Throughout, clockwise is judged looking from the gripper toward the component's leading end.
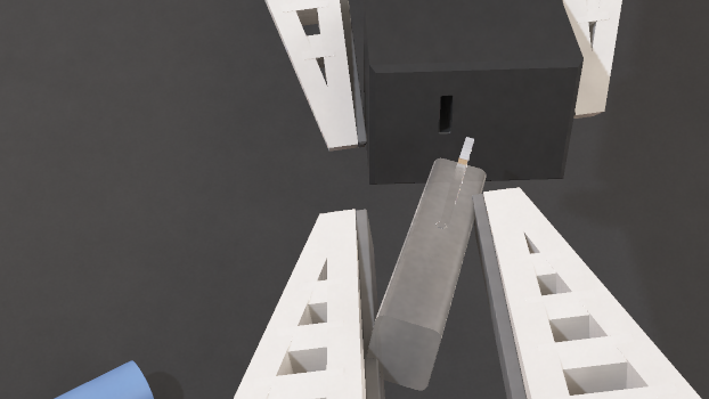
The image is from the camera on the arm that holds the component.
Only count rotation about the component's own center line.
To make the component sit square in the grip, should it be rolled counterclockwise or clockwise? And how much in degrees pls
19 degrees counterclockwise

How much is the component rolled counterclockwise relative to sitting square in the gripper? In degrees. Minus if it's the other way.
-19
